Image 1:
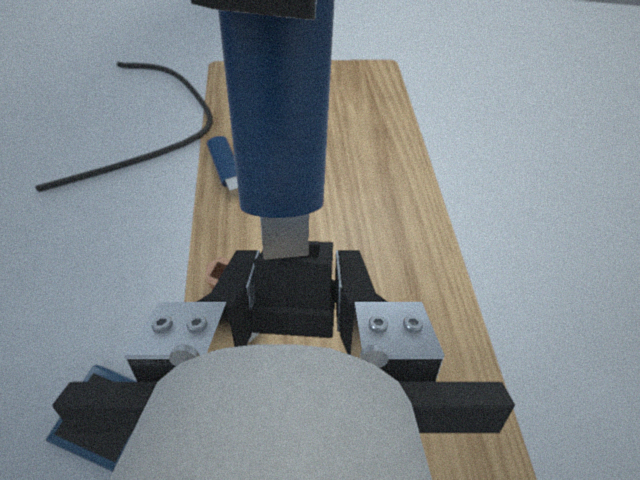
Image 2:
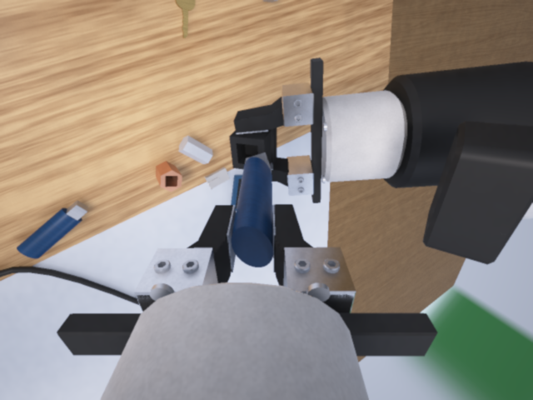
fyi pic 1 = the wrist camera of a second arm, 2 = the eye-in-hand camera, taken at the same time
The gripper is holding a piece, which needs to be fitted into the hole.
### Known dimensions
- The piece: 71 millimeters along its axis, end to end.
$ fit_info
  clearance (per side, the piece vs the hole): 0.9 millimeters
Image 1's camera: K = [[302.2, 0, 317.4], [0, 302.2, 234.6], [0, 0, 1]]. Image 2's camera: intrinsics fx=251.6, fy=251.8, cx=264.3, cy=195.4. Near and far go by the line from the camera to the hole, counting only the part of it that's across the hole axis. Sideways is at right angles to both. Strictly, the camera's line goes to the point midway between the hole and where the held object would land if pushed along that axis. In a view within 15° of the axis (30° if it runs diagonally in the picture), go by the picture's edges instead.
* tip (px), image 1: [283, 245]
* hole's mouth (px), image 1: [297, 250]
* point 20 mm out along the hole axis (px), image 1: [298, 188]
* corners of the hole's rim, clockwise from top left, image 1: [280, 243], [320, 244], [317, 258], [271, 256]
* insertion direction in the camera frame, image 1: [-0.02, 0.96, 0.27]
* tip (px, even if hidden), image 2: [258, 163]
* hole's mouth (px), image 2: [247, 154]
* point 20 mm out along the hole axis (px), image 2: [235, 170]
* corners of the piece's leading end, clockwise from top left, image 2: [246, 158], [264, 152], [270, 169], [253, 174]
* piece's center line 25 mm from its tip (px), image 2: [257, 185]
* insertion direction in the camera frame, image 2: [0.30, -0.57, 0.76]
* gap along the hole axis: 4.2 mm
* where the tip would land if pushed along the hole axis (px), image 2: [261, 160]
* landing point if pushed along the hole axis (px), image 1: [283, 259]
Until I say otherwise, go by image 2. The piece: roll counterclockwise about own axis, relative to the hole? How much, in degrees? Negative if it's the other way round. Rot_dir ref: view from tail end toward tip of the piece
+17
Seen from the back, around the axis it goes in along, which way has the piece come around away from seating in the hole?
Counterclockwise
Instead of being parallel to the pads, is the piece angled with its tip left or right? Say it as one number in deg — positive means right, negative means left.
0
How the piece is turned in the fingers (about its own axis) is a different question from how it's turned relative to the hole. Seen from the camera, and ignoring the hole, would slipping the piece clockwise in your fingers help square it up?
Yes
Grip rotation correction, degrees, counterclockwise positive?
-17°
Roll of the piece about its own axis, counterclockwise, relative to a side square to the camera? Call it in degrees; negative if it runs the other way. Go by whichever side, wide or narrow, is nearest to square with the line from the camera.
+23
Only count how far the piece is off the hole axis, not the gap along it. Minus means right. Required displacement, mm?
8.8 mm
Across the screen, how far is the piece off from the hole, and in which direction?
8.8 mm to the right
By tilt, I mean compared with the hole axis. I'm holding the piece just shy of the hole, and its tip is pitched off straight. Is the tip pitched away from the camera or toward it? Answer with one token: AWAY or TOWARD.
AWAY
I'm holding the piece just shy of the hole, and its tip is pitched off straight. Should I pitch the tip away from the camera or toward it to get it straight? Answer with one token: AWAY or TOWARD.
TOWARD
